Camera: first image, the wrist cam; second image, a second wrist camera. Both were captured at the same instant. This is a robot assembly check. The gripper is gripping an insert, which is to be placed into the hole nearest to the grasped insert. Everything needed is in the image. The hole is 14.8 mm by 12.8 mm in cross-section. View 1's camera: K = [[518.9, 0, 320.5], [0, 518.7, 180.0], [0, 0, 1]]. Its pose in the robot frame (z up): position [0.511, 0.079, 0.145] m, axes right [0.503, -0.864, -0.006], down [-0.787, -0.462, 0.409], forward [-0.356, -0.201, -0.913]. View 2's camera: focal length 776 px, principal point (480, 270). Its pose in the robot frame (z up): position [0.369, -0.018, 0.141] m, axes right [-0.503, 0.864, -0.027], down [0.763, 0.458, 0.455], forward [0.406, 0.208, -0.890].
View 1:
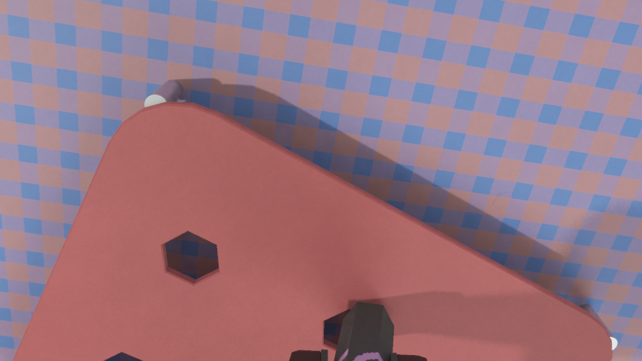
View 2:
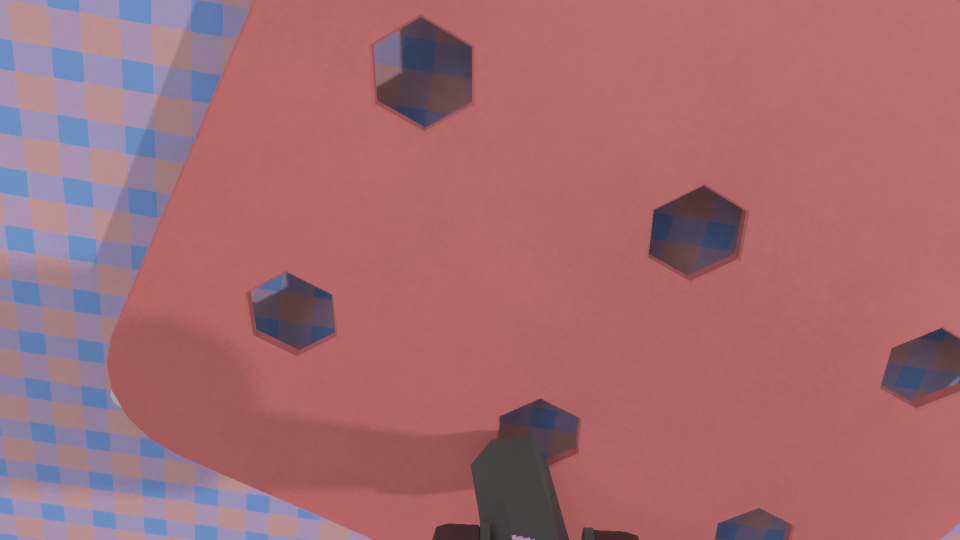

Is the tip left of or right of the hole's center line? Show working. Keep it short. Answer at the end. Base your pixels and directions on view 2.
Tip at (508, 462), hole at (538, 436)
Gap along the axis ≈ 1.2 mm
Pushed straight in, it lands at (508, 457)
Its miss has a component of 30.3 px left
Scale that way ≈ 6.1 px/mm
Offset = 30.3 / 6.1 = 5.0 mm
Final answer: left
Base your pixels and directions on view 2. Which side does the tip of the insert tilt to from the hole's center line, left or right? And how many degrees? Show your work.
Tip at (508, 462)
10 mm back along its center line: (519, 511)
If it were straight, that would be at (509, 506)
The difference has a component of 10.3 px right
At about 6.54 px/mm, that's 10.3 / 6.54 = 1.6 mm
Its rear end leans asin(1.6 / 10) = 9° that way, so its tip points left
Final answer: left, 9°
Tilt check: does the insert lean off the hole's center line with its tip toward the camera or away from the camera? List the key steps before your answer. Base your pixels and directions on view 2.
Tip at (508, 462)
10 mm back along its center line: (519, 511)
If it were straight, that would be at (509, 506)
The difference has a component of 5.2 px away from the camera
At about 4.91 px/mm, that's 5.2 / 4.91 = 1.1 mm
Its rear end leans asin(1.1 / 10) = 6° that way, so its tip points toward the camera
Final answer: toward
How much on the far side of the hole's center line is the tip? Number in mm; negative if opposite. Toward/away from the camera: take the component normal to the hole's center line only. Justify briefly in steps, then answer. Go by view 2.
View 2: tip at (508, 462), hole at (538, 436)
View 1: tip at (368, 322), hole at (348, 333)
Let g be the gap along the axis, d the offset away from view 2's camera, and s the offset to the right in view 2
s ≈ -5.0 mm
In view 2 it looks 3.9 mm out along the axis: 0.63 g + 0.77 d + 0.02 s = 3.9
In view 1 it looks -2.3 mm out along the axis: 0.65 g - 0.76 d - 0.02 s = -2.3
Solving: g = 1.2 mm, d = 4.2 mm
Final answer: 4.2
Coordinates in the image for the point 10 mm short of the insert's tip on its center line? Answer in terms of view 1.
(365, 347)
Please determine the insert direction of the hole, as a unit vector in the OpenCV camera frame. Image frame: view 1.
[0.01, -0.41, 0.91]
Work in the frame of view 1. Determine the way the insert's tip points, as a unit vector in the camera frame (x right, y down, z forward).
[0.17, -0.31, 0.94]
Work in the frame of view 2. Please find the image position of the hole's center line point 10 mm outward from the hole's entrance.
(541, 479)
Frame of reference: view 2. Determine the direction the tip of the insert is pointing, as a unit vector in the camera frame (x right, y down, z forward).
[-0.14, -0.54, 0.83]
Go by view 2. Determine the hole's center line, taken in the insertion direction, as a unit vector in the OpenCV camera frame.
[0.03, -0.46, 0.89]
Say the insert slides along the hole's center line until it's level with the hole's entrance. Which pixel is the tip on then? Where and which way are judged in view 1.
(368, 319)
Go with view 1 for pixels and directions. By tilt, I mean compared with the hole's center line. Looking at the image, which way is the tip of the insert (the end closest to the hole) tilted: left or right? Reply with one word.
right
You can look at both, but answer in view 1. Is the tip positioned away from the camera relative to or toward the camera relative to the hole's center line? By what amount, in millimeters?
toward, 3.9 mm
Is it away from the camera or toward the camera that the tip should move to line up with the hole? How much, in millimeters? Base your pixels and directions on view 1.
away, 3.9 mm
